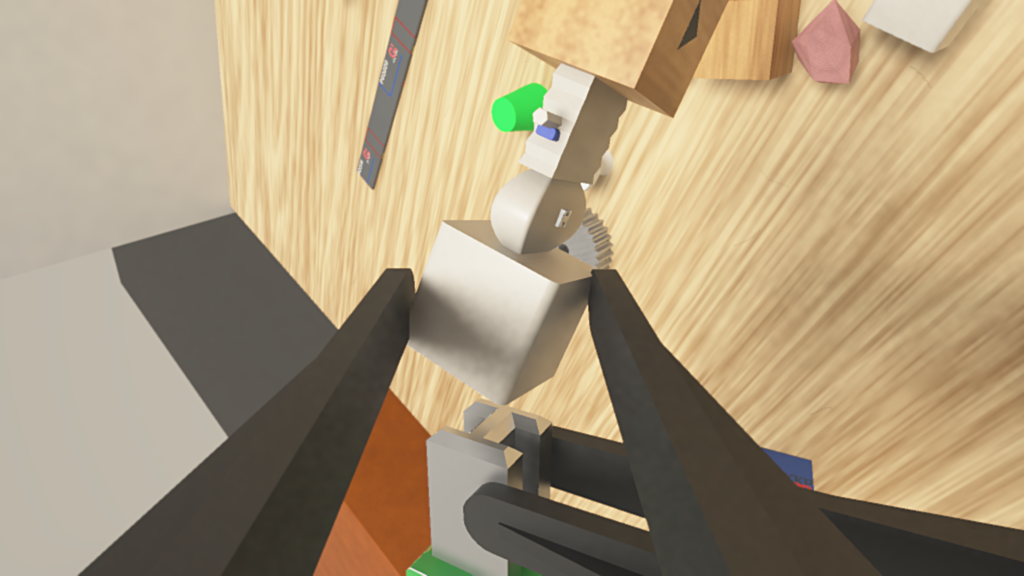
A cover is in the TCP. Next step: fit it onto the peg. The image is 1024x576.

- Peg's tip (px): (491, 422)
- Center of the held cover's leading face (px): (480, 357)
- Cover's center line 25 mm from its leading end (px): (528, 245)
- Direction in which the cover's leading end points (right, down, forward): [-0.37, 0.88, 0.29]
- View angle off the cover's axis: 66 deg
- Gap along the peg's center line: 12.8 mm
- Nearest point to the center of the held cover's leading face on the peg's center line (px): (490, 364)
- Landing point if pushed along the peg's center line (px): (481, 414)
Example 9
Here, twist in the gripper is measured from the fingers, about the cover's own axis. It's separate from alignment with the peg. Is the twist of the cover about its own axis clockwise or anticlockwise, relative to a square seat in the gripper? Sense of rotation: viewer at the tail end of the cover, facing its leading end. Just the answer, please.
Clockwise
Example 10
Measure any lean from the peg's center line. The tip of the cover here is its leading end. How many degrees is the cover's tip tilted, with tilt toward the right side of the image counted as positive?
-22°
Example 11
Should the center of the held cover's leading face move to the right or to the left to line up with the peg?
Right
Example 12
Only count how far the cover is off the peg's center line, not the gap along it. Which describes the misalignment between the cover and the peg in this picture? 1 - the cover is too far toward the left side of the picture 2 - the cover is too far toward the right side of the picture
1
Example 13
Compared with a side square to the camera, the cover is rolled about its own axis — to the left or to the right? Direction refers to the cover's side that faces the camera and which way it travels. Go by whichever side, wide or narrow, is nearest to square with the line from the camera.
Left
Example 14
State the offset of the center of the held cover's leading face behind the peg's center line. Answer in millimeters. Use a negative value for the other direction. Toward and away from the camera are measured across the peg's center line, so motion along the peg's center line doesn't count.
+3.1
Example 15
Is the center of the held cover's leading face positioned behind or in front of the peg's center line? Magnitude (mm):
3.1 mm behind
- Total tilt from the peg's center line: 22 deg
